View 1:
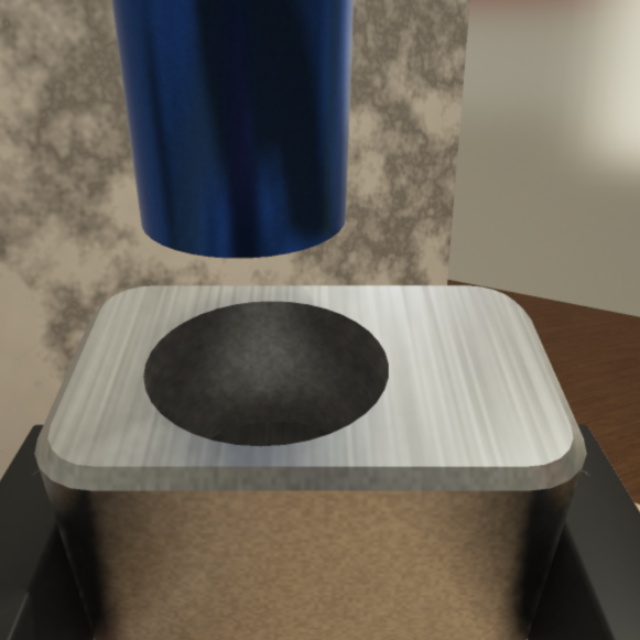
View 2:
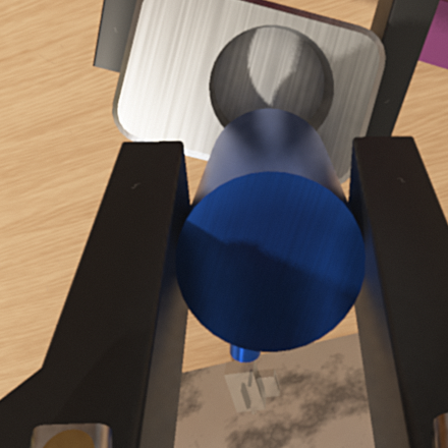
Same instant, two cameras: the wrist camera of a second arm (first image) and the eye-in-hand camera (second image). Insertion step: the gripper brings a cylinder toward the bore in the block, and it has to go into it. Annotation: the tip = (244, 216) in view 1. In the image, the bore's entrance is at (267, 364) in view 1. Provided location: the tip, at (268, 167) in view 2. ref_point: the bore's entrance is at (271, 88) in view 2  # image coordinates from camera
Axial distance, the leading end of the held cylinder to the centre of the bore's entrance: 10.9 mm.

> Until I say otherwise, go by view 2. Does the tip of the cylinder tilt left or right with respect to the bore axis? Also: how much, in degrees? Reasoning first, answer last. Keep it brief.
Tip at (268, 167)
50 mm back along its center line: (270, 255)
If it were straight, that would be at (279, 235)
The difference has a component of 8.4 px left
At about 7.57 px/mm, that's 8.4 / 7.57 = 1.1 mm
Its tail end leans asin(1.1 / 50) = 1° that way, so its tip points right
Answer: Right, 1 degree

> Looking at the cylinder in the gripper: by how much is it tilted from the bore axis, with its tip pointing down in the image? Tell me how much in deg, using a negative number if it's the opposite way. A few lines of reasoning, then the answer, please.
Tip at (268, 167)
50 mm back along its center line: (270, 255)
If it were straight, that would be at (279, 235)
The difference has a component of 20.5 px down in the image
At about 7.37 px/mm, that's 20.5 / 7.37 = 2.8 mm
Its tail end leans asin(2.8 / 50) = 3° that way, so its tip points up in the image
Answer: -3

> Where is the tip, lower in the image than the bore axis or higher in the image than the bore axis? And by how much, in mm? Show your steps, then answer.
Tip at (268, 167), bore at (271, 88)
Gap along the axis ≈ 10.9 mm
Pushed straight in, it lands at (267, 158)
Its miss has a component of 70.0 px down in the image
Scale that way ≈ 4.5 px/mm
Offset = 70.0 / 4.5 = 15.6 mm
Answer: Lower, 15.6 mm

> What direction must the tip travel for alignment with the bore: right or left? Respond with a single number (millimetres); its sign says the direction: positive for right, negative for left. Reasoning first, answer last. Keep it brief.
Tip at (268, 167), bore at (271, 88)
Gap along the axis ≈ 10.9 mm
Pushed straight in, it lands at (267, 158)
Its miss has a component of 4.3 px left
Scale that way ≈ 4.53 px/mm
Offset = 4.3 / 4.53 = 0.9 mm
Answer: 0.9
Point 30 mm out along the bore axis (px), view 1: (254, 85)
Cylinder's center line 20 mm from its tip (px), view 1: (235, 31)
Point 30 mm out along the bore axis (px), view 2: (277, 99)
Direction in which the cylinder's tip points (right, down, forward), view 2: [-0.03, -0.17, 0.99]
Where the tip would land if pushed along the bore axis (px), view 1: (249, 295)

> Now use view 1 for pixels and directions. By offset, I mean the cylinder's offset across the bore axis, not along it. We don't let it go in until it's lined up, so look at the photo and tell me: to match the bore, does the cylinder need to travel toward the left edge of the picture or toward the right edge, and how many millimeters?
Toward the right edge, 1.7 mm

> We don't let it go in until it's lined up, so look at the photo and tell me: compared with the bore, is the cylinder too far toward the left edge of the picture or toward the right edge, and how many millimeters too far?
Toward the left edge, 1.7 mm
